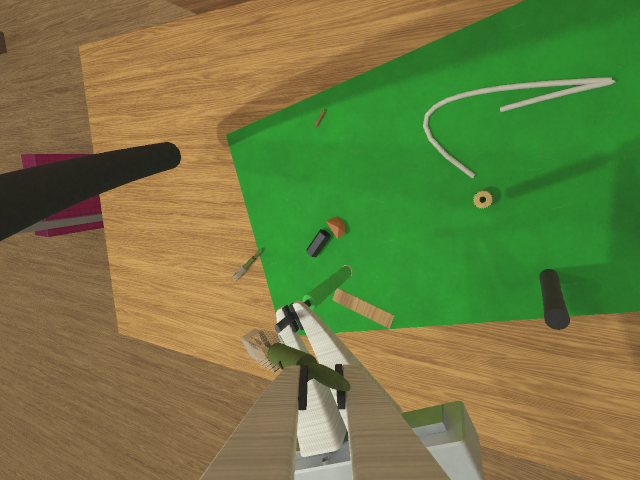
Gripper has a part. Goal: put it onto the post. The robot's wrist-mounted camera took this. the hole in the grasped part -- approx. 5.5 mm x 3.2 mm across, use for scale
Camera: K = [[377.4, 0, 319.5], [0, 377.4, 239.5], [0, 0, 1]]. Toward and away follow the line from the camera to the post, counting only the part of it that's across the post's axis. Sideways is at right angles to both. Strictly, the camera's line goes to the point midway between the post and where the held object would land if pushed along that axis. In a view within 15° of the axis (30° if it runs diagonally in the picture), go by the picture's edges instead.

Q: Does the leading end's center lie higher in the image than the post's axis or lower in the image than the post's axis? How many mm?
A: higher, 3 mm

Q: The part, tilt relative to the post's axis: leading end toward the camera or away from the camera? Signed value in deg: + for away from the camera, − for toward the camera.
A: 47

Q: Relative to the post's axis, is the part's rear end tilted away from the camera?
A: no

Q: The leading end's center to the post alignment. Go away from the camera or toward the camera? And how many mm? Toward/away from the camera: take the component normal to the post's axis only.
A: 0 mm

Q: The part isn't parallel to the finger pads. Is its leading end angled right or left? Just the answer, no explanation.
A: left

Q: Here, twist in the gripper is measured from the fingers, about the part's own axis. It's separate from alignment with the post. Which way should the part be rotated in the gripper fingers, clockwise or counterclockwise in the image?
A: Clockwise

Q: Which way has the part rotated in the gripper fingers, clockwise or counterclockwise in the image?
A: Counterclockwise
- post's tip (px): [277, 328]
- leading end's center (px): [252, 342]
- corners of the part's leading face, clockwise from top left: [239, 337], [255, 327], [265, 346], [250, 357]
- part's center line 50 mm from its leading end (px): [289, 359]
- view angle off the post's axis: 34 degrees
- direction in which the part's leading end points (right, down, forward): [-0.44, 0.11, 0.89]
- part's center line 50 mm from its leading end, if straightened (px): [186, 395]
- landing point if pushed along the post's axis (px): [274, 325]
